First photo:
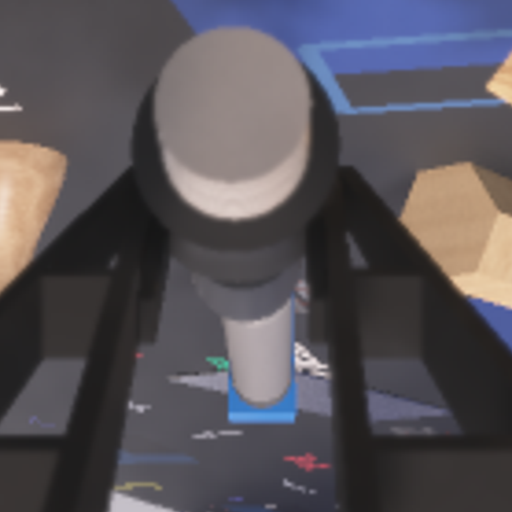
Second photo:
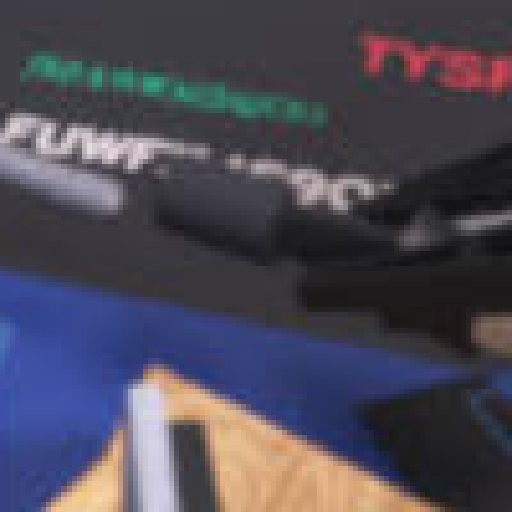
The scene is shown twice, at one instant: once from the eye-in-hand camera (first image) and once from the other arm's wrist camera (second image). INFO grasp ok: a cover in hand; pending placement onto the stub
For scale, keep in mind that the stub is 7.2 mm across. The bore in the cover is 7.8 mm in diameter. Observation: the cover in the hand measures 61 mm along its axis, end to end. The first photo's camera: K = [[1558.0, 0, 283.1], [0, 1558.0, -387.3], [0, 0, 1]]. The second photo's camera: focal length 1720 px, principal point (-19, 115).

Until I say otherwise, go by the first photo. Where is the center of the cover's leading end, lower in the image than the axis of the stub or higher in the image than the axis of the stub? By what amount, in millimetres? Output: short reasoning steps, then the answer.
Leading end at (246, 263), stub at (250, 219)
Gap along the axis ≈ 8.3 mm
Pushed straight on, it lands at (247, 278)
Its miss has a component of 59.3 px down in the image
Scale that way ≈ 8.65 px/mm
Offset = 59.3 / 8.65 = 6.9 mm
So: 6.9 mm lower
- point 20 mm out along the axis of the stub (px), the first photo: (247, 175)
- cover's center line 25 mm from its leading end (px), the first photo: (241, 209)
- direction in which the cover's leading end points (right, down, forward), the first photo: [0.00, 0.57, 0.83]
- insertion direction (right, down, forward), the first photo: [0.00, 0.57, 0.83]
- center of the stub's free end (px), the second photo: (122, 208)
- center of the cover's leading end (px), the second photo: (172, 189)
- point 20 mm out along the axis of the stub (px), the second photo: (239, 249)
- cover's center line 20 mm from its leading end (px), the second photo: (294, 230)
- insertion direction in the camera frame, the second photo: [-0.85, -0.29, 0.44]
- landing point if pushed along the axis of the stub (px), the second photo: (123, 172)
